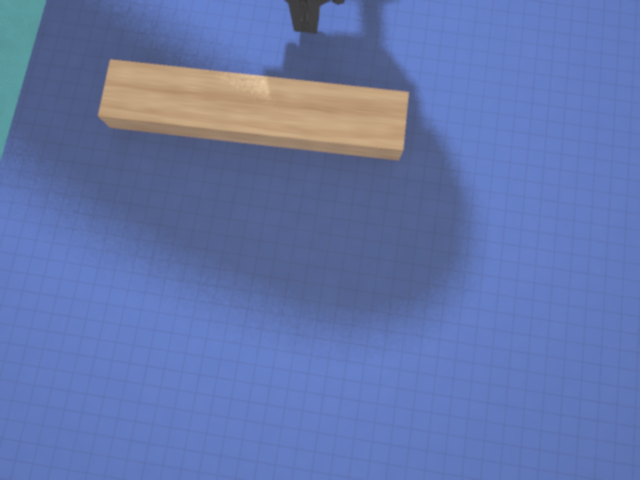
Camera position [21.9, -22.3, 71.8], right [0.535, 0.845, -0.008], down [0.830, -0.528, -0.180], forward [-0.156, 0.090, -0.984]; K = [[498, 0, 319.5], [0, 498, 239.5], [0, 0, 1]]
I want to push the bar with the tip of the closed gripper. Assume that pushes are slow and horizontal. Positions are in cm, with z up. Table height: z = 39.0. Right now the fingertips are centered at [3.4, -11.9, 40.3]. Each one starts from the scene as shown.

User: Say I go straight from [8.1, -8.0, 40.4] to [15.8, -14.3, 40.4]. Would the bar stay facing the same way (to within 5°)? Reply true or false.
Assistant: false

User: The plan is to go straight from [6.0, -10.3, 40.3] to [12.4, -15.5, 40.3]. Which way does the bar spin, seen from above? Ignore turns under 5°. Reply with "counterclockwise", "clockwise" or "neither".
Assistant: clockwise

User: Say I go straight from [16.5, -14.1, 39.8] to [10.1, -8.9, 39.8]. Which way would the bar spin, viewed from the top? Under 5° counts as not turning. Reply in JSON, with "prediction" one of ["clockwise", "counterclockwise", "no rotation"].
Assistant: {"prediction": "counterclockwise"}

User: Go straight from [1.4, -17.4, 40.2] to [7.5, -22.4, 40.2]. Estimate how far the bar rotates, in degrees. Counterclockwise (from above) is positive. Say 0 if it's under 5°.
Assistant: 30

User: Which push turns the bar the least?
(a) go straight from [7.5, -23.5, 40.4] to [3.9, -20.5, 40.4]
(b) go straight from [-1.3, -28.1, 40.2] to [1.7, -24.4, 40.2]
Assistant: (b)

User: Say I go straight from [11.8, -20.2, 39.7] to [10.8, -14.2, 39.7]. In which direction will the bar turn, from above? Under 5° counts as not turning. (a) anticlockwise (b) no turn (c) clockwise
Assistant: a

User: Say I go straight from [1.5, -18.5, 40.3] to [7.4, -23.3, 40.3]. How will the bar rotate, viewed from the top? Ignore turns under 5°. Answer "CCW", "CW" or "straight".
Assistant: CCW

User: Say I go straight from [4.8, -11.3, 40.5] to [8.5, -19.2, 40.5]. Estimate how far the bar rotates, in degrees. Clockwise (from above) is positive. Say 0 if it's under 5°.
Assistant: 13

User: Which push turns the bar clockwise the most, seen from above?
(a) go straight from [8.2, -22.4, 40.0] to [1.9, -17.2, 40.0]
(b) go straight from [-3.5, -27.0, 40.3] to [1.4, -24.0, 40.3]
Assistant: (a)

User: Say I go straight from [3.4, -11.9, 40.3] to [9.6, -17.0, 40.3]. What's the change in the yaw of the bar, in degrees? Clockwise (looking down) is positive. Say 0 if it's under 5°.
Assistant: 21

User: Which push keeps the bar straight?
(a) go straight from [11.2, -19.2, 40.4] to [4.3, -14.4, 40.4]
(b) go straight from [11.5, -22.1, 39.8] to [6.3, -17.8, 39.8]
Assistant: (b)

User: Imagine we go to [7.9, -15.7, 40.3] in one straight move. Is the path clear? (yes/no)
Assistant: no

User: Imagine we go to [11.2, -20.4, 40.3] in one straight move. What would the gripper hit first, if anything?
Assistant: The bar
